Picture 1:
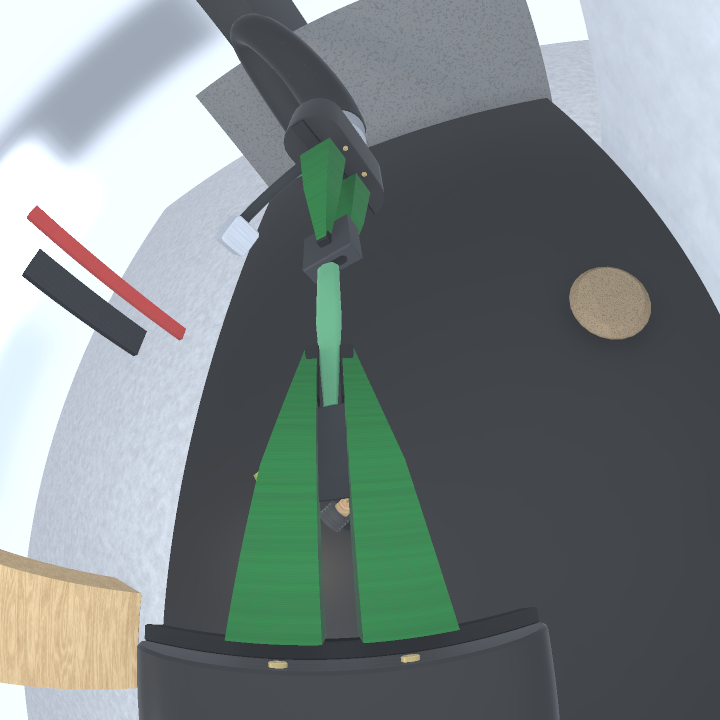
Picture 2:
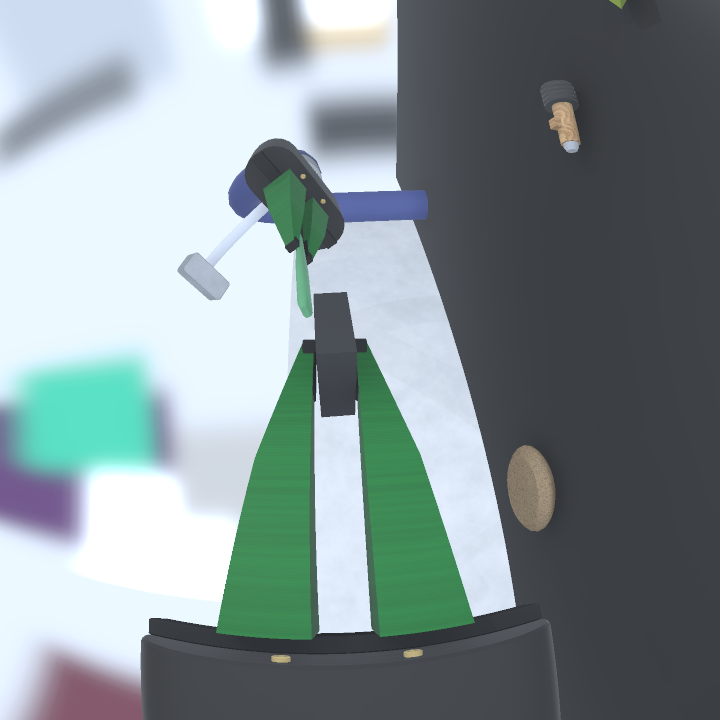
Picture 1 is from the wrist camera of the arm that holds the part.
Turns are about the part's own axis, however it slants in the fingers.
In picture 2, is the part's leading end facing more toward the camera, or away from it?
Toward
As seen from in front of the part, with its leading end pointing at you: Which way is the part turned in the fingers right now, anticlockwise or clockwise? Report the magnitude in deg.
Clockwise, 17°
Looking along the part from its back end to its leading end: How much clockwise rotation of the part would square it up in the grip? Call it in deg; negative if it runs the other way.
+17
